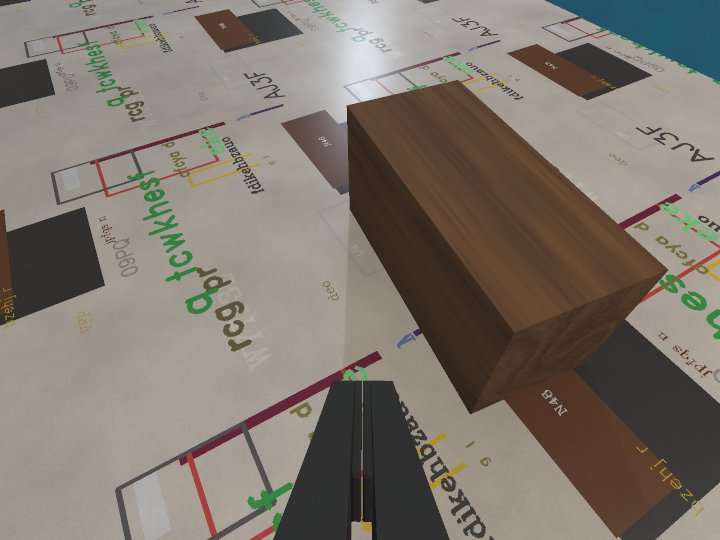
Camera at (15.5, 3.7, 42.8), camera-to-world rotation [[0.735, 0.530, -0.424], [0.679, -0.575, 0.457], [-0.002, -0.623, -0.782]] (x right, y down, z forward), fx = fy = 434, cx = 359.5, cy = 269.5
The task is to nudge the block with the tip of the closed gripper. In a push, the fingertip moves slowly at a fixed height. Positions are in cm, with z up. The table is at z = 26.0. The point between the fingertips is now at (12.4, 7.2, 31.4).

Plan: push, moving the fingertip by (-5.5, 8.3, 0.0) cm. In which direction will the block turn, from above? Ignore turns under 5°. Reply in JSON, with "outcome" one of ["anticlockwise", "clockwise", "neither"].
{"outcome": "clockwise"}

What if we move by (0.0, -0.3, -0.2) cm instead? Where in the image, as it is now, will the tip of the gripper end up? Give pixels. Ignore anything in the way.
(354, 406)

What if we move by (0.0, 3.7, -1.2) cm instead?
(436, 334)

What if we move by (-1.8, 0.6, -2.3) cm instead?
(335, 377)

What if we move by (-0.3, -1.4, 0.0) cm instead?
(317, 429)

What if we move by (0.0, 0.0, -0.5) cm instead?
(362, 404)

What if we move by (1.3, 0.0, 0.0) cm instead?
(398, 430)

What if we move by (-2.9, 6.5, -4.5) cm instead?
(413, 292)
